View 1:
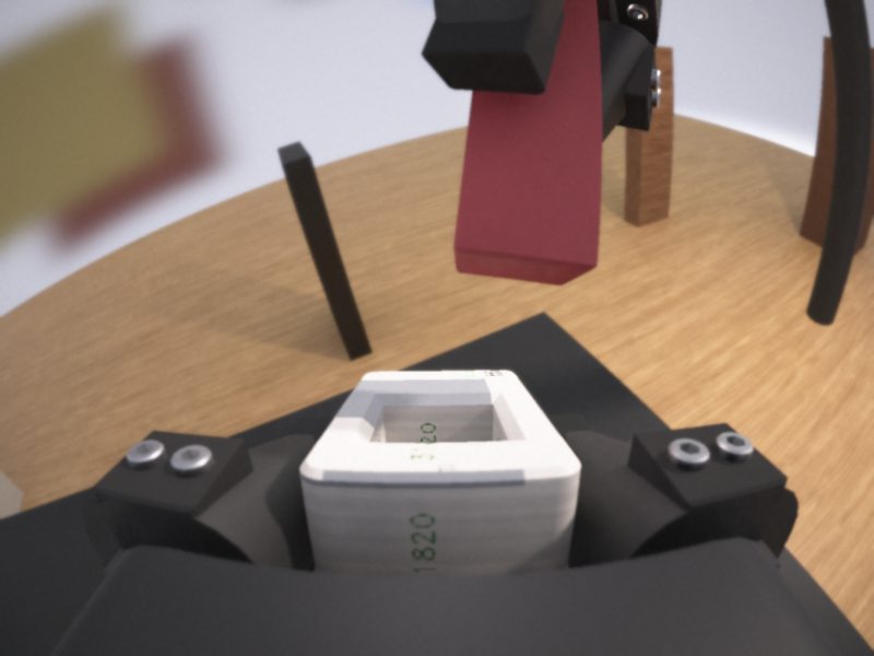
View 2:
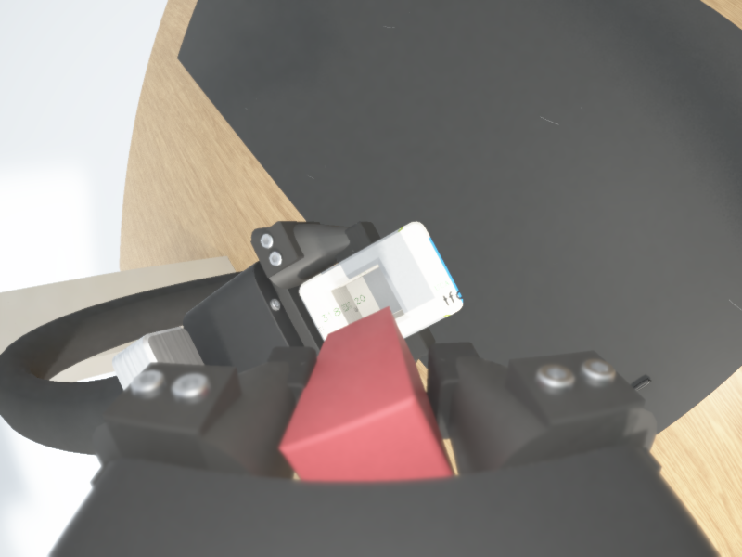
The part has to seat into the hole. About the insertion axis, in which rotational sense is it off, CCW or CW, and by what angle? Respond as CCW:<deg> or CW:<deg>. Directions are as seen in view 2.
CW:3.9
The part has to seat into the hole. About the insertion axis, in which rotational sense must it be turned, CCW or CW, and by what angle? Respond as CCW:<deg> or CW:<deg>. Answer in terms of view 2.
CCW:3.9
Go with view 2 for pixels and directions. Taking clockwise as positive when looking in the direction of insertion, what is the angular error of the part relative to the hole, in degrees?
3.9°
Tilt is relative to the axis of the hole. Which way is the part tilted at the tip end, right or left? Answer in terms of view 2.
Left
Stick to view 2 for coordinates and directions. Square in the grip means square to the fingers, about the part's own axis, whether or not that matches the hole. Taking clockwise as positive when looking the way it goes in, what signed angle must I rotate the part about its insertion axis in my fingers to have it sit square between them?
23.6°
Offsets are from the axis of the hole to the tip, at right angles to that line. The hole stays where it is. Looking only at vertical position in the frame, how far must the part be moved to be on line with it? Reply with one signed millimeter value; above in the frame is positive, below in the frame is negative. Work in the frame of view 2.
+11.2 mm
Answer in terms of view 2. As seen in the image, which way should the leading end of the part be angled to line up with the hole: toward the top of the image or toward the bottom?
bottom
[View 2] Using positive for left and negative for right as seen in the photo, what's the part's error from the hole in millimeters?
-6.7 mm
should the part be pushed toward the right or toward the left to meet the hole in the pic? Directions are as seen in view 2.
toward the left
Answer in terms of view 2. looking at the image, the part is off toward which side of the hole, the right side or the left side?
the right side
